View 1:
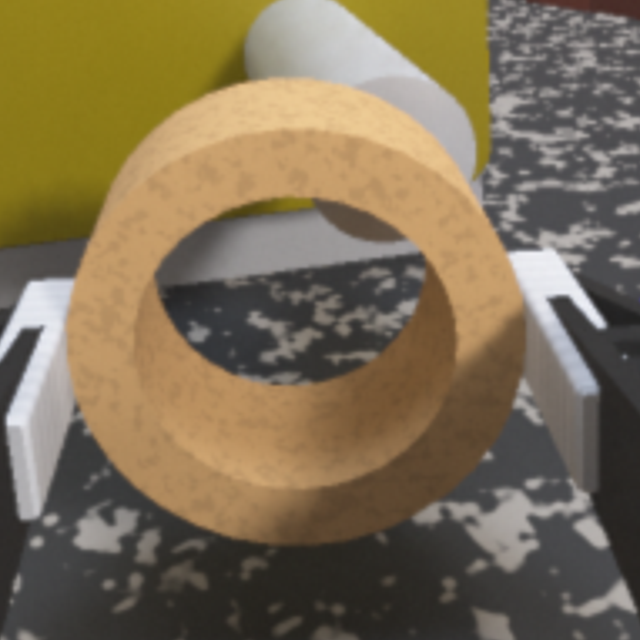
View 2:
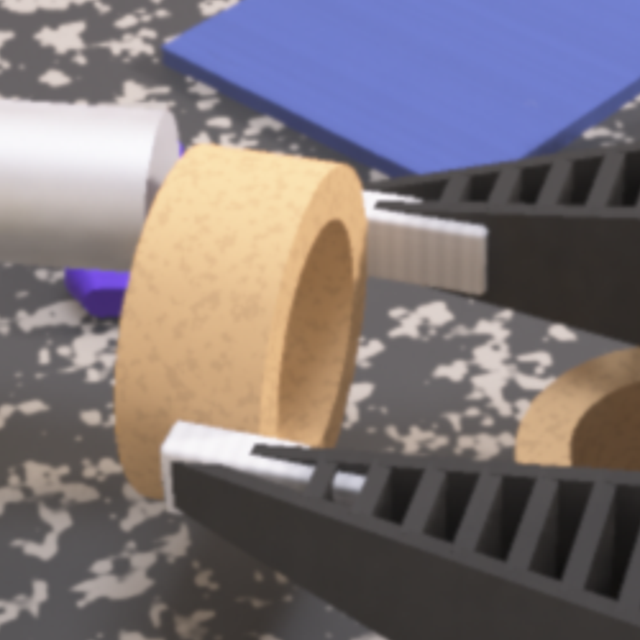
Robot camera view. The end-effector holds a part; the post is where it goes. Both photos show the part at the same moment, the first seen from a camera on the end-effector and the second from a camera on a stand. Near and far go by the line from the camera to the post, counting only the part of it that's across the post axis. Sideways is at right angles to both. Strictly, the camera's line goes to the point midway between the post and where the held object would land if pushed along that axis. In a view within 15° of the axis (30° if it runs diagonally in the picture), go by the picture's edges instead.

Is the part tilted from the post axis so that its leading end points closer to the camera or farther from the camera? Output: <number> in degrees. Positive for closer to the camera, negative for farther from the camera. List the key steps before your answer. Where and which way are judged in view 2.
If it were straight, the part would be seen about 79° from end-on
It's seen about 73° from end-on
Its rear end leans 79 - 73 = 6° closer to the camera, so its leading end points farther from the camera
Answer: -6
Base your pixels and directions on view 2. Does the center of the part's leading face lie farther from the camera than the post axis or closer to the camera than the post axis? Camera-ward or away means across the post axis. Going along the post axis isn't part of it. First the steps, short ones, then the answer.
View 2: leading end at (177, 320), post at (162, 193)
View 1: leading end at (288, 264), post at (390, 160)
Let g be the gap along the axis, d the offset away from view 2's camera, and s the offset downward in view 2
s ≈ 16.3 mm
In view 2 it looks 3.2 mm out along the axis: 0.98 g + 0.2 d = 3.2
In view 1 it looks 2.1 mm out along the axis: 0.42 g + 0.86 d + 0.29 s = 2.1
Solving: g = 4.3 mm, d = -5.2 mm
Answer: Closer
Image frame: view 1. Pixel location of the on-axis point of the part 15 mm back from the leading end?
(293, 329)
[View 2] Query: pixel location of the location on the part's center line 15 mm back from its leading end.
(289, 339)
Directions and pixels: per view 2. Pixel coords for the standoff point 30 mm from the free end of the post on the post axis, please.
(390, 210)
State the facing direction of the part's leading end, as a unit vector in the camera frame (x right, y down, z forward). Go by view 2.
[-0.93, -0.15, 0.34]
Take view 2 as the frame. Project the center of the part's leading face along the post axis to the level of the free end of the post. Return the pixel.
(143, 317)
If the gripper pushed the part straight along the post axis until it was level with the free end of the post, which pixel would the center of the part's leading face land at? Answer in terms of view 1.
(282, 248)
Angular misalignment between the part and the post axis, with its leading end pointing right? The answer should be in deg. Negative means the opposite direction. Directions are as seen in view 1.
7
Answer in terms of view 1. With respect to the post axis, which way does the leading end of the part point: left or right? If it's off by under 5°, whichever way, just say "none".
Right
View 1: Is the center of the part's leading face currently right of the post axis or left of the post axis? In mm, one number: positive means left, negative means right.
16.9
